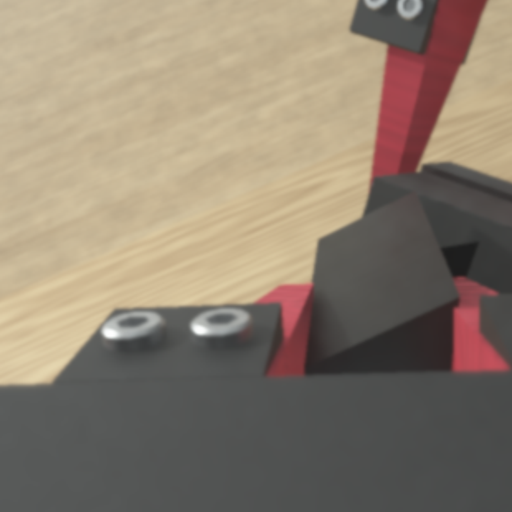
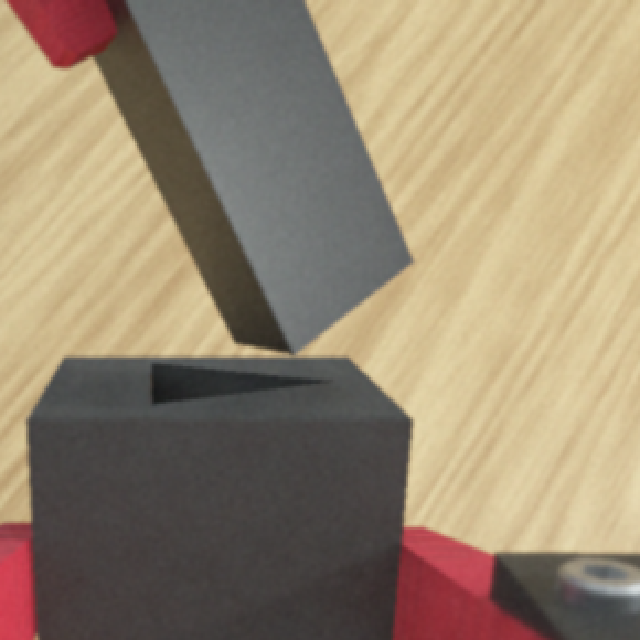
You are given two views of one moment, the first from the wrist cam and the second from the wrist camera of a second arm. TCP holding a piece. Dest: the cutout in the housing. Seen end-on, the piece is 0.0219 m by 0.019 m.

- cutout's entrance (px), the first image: (428, 283)
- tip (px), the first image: (379, 242)
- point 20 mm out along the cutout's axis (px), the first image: (391, 302)
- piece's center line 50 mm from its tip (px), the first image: (394, 342)
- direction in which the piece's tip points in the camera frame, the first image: [0.05, -0.33, 0.94]
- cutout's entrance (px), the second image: (211, 381)
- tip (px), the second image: (312, 320)
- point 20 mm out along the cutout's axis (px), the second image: (214, 198)
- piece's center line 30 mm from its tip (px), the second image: (183, 41)
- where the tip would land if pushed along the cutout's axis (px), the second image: (308, 393)
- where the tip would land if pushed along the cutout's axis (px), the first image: (394, 237)
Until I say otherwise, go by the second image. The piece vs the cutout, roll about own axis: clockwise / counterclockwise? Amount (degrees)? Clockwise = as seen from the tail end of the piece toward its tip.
counterclockwise, 13 degrees
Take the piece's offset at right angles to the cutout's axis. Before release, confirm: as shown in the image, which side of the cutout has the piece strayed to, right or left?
Right
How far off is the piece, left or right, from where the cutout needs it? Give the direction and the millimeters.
10.9 mm right
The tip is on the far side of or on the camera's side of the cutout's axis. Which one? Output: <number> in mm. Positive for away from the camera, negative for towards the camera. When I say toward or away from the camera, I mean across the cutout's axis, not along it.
-5.5
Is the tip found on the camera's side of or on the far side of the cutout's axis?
camera's side
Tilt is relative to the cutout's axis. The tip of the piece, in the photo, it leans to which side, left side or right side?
right
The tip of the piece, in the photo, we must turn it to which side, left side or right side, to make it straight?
left
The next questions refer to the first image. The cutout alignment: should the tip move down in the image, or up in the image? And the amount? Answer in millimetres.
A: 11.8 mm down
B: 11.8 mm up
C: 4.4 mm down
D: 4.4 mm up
A
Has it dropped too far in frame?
No
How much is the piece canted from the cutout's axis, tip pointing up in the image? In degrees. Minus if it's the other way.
18
